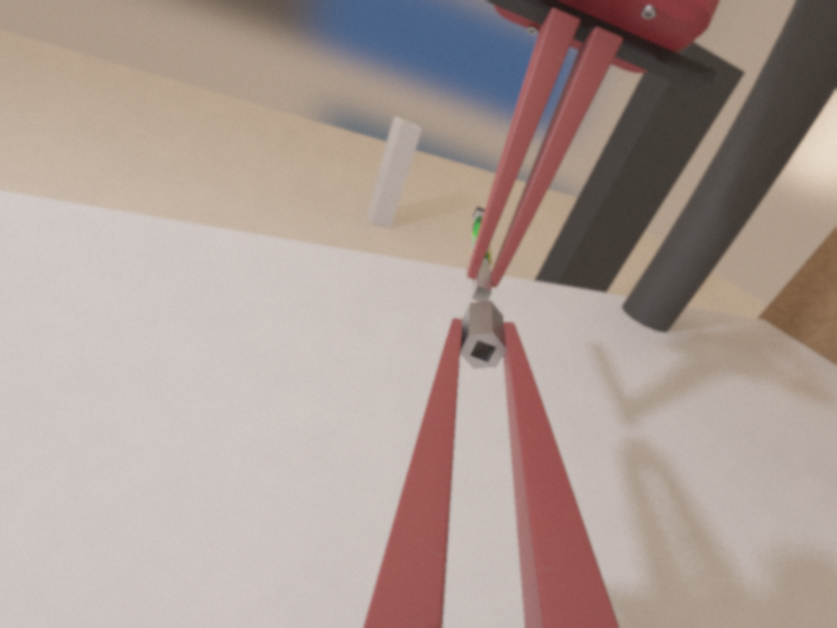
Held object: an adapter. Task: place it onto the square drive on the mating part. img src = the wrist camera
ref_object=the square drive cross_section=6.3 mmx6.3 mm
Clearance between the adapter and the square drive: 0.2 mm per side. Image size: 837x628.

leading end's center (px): [482, 316]
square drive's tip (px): [481, 295]
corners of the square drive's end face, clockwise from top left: [477, 285], [492, 291], [485, 304], [471, 298]
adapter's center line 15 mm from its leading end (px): [482, 337]
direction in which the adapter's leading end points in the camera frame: [0.12, -0.47, 0.87]
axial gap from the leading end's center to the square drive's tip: 13.6 mm
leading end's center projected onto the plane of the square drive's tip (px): [482, 300]
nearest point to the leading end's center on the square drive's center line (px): [482, 311]

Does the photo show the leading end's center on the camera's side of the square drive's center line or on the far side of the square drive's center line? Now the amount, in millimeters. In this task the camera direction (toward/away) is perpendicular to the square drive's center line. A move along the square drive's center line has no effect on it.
2.4 mm to the far side

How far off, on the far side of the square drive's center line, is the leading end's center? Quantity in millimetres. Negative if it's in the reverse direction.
2.4
